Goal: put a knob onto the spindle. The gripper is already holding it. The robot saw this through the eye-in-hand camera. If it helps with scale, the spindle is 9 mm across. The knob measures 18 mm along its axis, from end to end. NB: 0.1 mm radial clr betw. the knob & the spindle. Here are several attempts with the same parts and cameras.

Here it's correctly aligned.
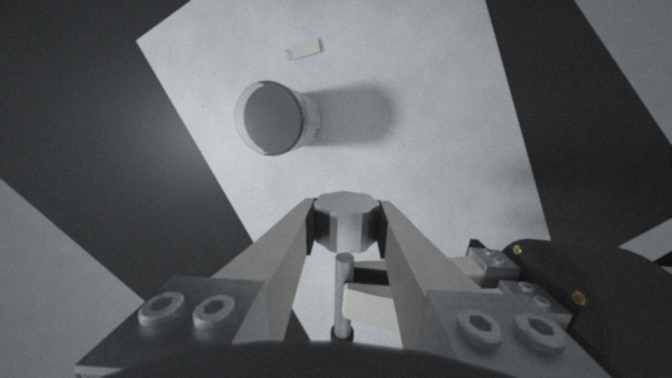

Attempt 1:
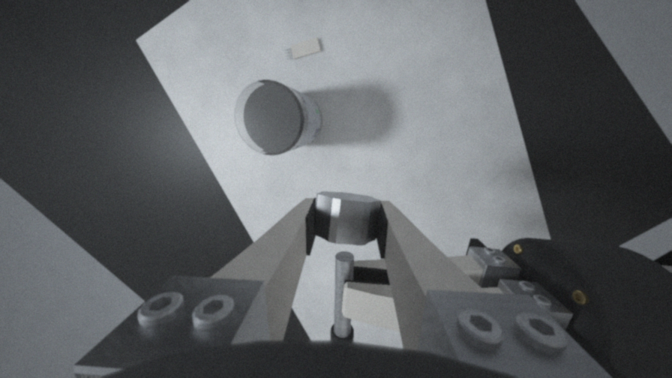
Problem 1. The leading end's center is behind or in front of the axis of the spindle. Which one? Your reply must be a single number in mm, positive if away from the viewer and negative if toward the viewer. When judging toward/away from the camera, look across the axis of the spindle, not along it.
-1.5
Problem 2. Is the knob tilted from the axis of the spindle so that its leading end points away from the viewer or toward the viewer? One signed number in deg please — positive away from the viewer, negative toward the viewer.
-12
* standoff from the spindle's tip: 12.2 mm

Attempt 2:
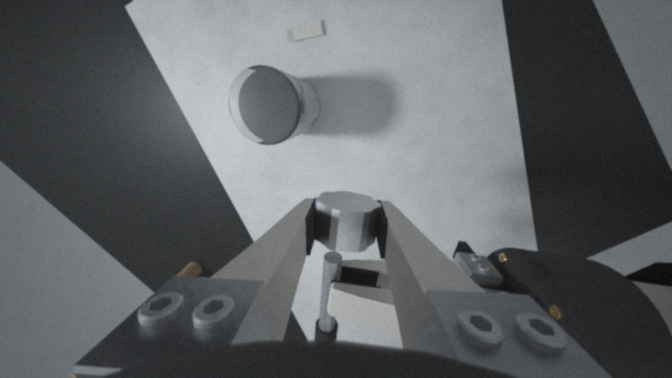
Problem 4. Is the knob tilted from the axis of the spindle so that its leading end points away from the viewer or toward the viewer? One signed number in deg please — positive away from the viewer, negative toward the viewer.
-6
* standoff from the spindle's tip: 12.0 mm
